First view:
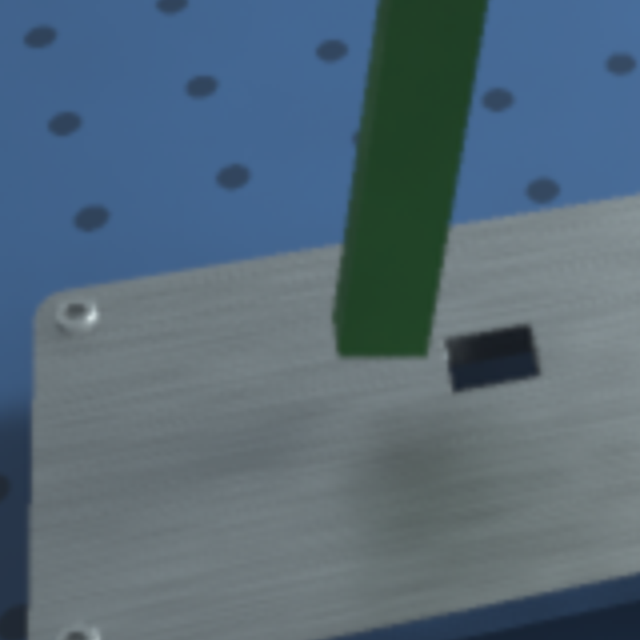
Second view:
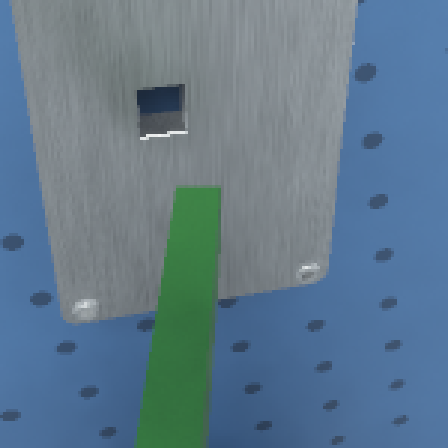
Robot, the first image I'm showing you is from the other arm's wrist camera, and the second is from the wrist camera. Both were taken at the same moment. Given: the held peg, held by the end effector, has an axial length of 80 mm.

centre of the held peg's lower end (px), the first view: [378, 341]
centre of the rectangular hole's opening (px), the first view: [491, 356]
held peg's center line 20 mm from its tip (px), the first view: [399, 211]
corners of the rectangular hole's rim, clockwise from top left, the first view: [443, 338], [530, 322], [541, 375], [451, 391]
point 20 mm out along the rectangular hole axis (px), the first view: [481, 262]
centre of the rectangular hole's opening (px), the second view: [162, 111]
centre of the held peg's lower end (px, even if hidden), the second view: [199, 210]
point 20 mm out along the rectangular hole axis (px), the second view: [179, 185]
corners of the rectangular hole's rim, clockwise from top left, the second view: [137, 90], [185, 84], [186, 132], [140, 138]
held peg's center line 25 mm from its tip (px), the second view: [190, 293]
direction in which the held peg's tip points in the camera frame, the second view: [0.00, -0.40, 0.92]
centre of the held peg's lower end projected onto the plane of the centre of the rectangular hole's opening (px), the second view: [187, 162]
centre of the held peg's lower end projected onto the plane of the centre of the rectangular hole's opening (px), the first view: [389, 403]
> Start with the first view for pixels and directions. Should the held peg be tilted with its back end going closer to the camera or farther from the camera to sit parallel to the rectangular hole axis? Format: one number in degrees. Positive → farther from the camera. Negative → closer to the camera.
-14
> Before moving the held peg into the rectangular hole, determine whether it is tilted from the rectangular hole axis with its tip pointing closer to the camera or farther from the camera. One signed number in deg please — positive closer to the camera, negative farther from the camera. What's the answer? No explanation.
+14
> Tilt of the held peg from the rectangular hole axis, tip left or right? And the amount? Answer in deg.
14° left
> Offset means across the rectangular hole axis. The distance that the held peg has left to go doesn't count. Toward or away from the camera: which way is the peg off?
Toward the camera
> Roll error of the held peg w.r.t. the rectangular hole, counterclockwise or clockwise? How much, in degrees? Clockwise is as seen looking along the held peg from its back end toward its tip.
0°
